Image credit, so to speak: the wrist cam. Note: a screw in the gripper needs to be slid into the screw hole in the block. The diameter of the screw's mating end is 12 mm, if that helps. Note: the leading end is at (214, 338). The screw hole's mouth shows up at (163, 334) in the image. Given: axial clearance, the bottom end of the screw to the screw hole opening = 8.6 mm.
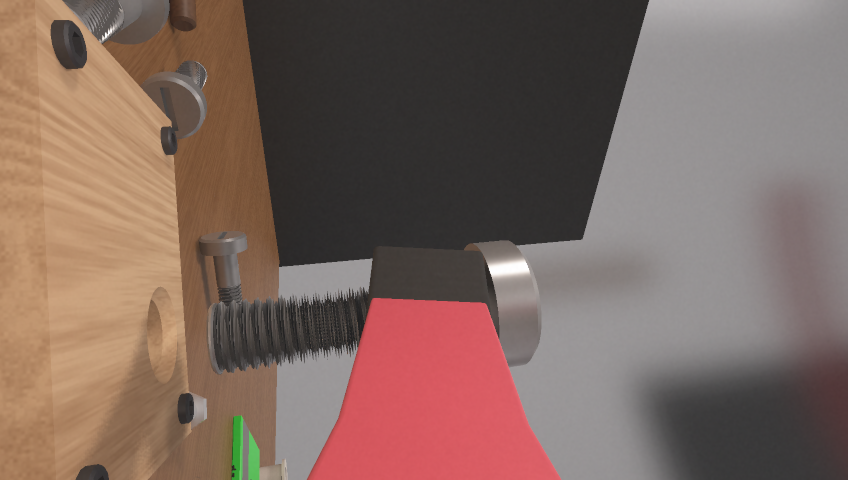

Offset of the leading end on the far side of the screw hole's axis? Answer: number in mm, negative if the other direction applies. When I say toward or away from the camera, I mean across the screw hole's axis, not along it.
-3.4
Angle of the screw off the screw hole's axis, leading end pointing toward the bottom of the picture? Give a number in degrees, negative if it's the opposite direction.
0
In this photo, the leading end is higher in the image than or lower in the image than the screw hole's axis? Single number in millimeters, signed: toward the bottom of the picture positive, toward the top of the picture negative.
+1.6
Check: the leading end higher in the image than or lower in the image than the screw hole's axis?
Lower
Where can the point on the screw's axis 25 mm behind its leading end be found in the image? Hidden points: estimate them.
(367, 319)
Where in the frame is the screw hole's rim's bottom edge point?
(164, 371)
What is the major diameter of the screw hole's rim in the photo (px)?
74
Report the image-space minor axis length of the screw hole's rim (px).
23
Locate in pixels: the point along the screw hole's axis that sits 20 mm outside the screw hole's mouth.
(287, 320)
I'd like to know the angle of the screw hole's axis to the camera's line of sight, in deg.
74
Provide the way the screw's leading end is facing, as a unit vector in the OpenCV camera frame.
[-0.97, 0.09, -0.20]
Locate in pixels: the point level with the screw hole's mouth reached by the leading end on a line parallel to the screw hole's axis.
(157, 345)
